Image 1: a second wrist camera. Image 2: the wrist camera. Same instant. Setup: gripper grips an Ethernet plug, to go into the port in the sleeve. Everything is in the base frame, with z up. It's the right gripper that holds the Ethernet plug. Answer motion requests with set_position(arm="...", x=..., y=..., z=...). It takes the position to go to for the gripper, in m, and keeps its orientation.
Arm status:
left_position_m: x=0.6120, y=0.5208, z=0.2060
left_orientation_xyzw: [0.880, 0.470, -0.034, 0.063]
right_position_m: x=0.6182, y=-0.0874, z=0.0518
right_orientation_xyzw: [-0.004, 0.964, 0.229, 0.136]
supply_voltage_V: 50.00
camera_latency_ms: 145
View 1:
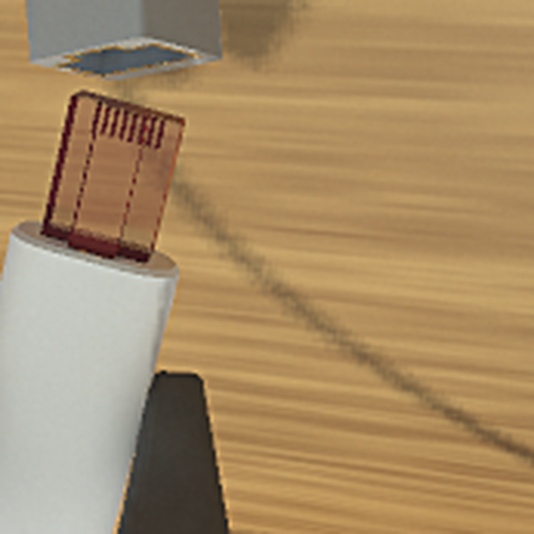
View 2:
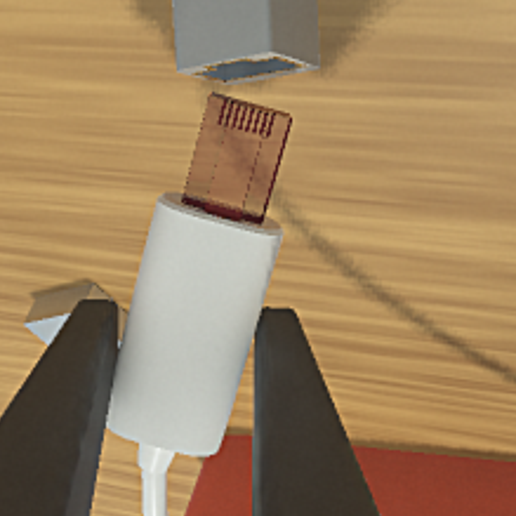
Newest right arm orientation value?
[-0.004, 0.964, 0.229, 0.136]

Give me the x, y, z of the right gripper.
x=0.6182, y=-0.0874, z=0.0518
